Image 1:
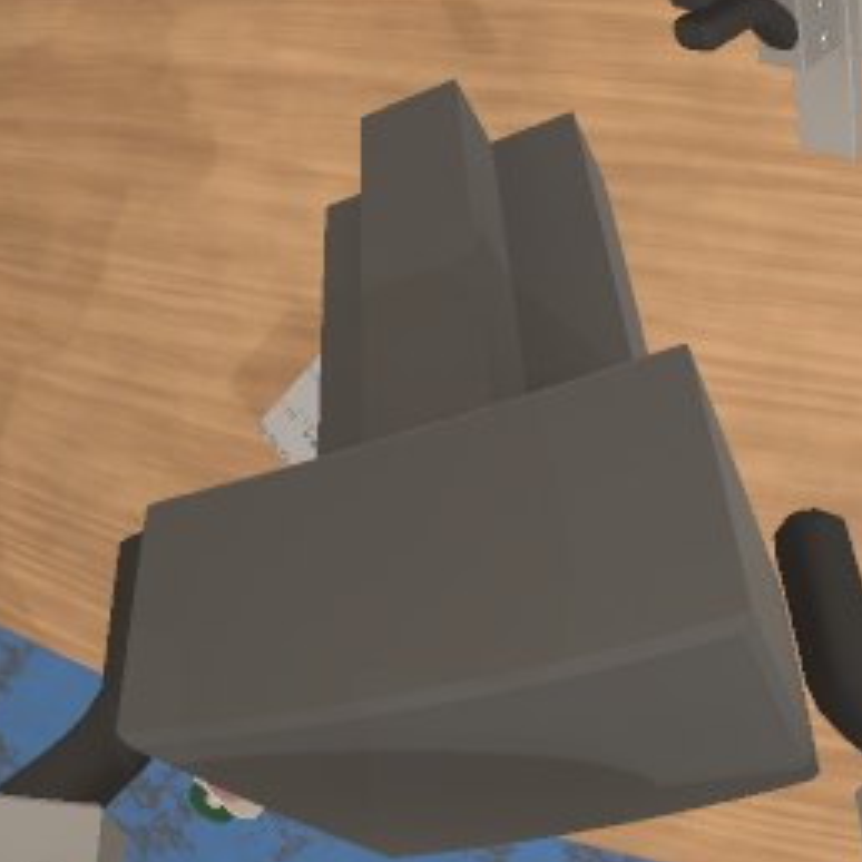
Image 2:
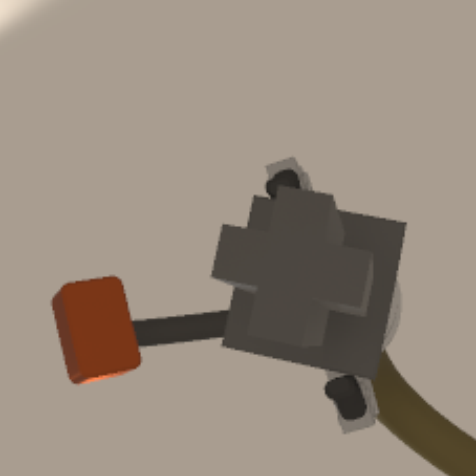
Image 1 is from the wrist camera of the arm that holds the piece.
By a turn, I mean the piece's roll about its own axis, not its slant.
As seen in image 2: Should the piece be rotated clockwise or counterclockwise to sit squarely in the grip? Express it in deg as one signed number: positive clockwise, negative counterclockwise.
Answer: -28
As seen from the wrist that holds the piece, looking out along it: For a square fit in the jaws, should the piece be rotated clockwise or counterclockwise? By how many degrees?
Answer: 28° clockwise
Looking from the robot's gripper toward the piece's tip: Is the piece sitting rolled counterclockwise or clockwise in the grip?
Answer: counterclockwise
